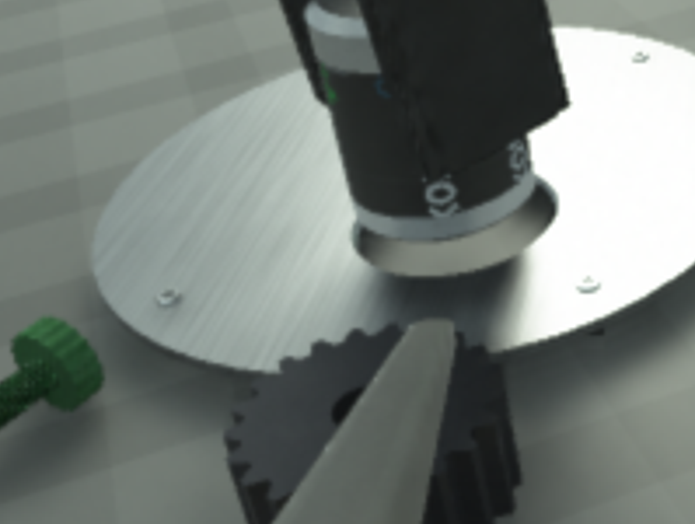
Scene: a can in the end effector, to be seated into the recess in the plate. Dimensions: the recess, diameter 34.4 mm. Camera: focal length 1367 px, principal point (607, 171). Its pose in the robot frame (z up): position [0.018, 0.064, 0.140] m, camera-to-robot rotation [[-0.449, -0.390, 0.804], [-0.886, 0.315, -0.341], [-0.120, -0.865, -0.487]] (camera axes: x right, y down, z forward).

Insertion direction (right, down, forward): [0.12, 0.86, 0.49]
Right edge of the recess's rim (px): (553, 196)
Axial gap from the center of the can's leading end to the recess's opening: 6.4 mm
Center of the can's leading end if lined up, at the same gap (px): (449, 184)
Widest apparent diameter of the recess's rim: 200 px
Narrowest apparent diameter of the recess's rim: 99 px
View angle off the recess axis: 60 degrees

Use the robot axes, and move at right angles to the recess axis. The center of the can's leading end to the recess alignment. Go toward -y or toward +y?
-y

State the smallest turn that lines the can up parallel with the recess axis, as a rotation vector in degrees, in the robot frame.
[0, 0, 0]

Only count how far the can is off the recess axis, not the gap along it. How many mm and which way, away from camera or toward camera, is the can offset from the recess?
5.0 mm toward the camera.

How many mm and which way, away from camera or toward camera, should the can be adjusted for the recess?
5.0 mm away from the camera.

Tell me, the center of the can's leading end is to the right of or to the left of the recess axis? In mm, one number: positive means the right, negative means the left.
-0.9

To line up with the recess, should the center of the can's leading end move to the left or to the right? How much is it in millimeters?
0.9 mm right

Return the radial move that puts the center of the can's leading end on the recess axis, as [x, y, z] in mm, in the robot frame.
[4.6, -2.2, 0.0]
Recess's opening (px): (456, 216)
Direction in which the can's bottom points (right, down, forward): [0.12, 0.86, 0.49]
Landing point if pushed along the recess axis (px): (453, 231)

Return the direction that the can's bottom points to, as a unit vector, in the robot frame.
[0.00, 0.00, -1.00]
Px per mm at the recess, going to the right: 5.8
